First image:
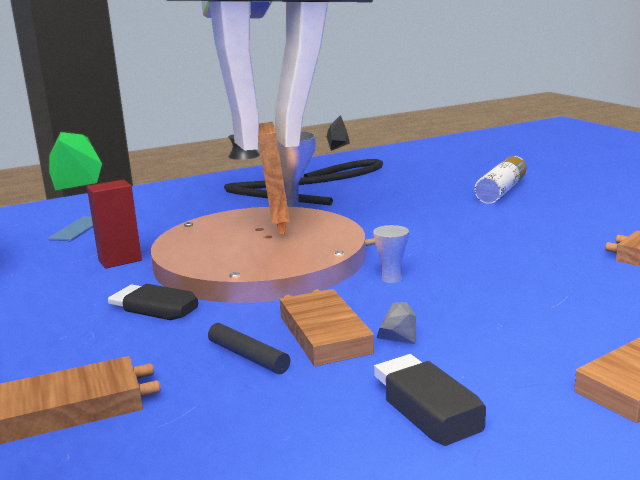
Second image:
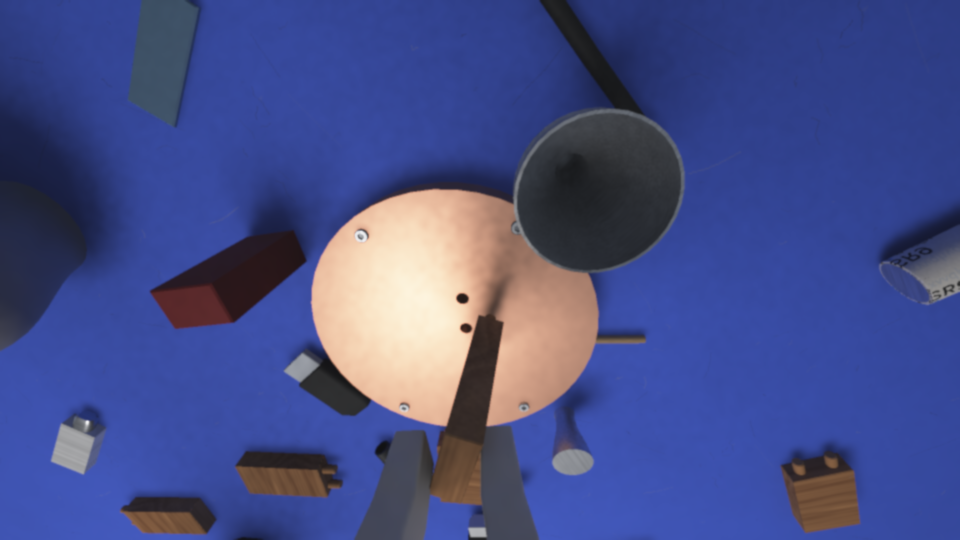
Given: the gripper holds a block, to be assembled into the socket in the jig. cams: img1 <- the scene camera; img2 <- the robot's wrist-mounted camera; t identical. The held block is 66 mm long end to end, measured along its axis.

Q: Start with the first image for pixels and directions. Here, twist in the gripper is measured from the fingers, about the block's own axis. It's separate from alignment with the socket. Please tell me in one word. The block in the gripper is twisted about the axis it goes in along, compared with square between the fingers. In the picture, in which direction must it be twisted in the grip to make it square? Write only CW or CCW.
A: CCW
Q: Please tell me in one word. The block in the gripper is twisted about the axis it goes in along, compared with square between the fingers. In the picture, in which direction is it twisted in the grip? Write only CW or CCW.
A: CW
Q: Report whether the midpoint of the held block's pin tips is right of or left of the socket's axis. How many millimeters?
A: 12 mm right
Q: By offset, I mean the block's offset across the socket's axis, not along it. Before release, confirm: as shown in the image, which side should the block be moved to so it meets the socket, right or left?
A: Left
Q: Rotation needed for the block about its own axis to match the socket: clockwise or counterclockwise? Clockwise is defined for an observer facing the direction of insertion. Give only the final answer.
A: Counterclockwise
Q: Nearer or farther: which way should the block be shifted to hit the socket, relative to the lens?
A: Farther
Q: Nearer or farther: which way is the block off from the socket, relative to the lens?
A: Nearer
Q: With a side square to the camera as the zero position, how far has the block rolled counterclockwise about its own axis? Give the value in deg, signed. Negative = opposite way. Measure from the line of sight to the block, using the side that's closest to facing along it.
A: 1
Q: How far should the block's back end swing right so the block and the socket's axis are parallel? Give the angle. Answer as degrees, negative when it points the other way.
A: 5
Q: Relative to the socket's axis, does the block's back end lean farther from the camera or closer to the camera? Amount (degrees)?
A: 1° closer
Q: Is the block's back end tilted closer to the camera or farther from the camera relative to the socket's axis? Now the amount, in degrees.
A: 1° closer
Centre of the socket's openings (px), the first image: (263, 233)
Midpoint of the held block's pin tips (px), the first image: (281, 227)
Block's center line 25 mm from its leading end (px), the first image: (275, 191)
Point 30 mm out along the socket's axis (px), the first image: (260, 189)
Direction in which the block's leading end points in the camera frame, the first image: [0.12, 0.92, 0.38]
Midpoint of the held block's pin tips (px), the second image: (486, 332)
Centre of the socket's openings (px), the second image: (464, 313)
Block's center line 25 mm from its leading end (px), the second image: (476, 370)
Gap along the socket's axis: 4 mm
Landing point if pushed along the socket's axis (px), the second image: (486, 326)
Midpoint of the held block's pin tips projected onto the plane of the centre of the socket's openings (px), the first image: (282, 234)
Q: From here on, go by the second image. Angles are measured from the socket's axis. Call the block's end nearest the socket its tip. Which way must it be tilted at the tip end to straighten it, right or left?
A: left
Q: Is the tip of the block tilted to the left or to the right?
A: The tip is tilted to the right.
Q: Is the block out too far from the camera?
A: Yes
